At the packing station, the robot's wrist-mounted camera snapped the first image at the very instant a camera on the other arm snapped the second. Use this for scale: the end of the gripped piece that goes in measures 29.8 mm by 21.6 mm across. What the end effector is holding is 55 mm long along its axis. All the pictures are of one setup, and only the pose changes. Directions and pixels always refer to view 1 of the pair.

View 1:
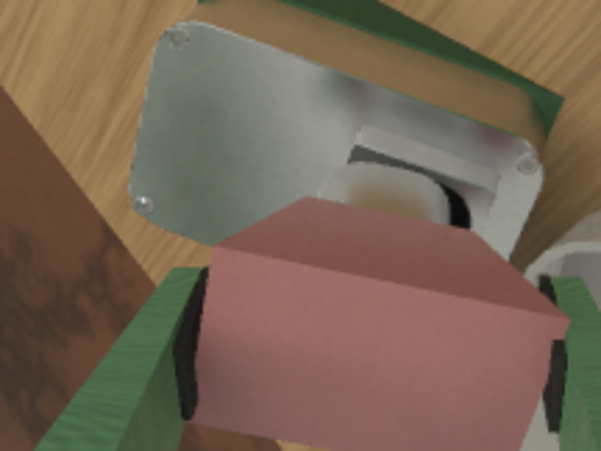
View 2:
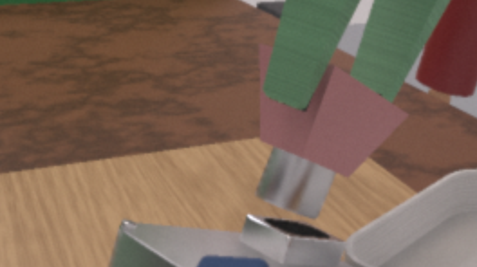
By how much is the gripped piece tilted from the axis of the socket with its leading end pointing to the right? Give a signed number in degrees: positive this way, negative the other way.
-8
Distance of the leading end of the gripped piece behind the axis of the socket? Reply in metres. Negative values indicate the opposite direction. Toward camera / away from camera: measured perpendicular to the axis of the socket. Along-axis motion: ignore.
-0.0042
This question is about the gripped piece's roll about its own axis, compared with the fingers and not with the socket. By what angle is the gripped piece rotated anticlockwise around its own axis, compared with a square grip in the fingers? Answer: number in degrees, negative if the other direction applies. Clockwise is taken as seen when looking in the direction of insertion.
-12
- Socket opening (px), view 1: (407, 215)
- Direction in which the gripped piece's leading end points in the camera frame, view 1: [0.06, -0.44, 0.90]

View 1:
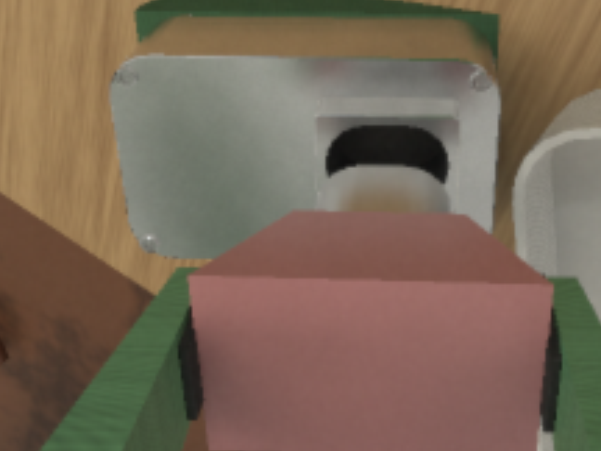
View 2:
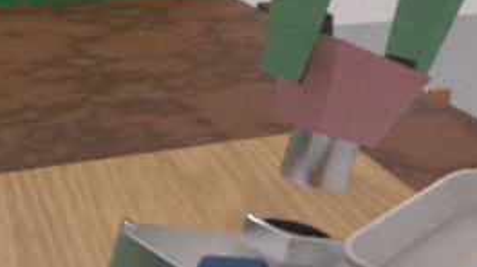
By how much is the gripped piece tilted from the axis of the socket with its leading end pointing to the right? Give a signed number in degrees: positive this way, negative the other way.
0
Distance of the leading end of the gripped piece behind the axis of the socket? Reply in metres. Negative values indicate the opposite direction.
0.0000
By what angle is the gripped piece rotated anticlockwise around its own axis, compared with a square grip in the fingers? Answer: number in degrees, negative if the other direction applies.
0
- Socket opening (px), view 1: (386, 165)
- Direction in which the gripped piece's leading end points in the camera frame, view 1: [0.06, -0.44, 0.90]

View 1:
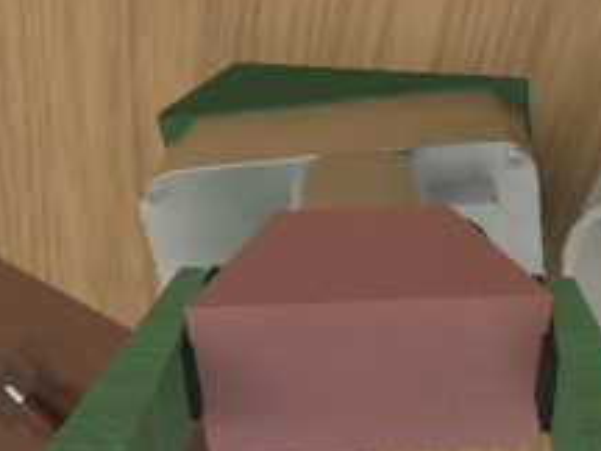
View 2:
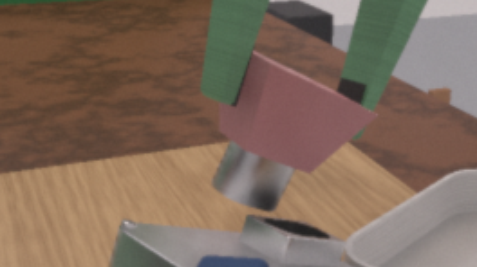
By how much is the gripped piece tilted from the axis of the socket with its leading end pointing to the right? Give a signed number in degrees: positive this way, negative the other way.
-6
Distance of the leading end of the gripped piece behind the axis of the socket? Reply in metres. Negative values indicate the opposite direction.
-0.0197
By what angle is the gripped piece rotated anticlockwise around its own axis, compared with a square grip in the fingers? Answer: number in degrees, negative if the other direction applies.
0
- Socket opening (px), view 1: (428, 257)
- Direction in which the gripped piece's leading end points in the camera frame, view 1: [-0.04, -0.55, 0.84]
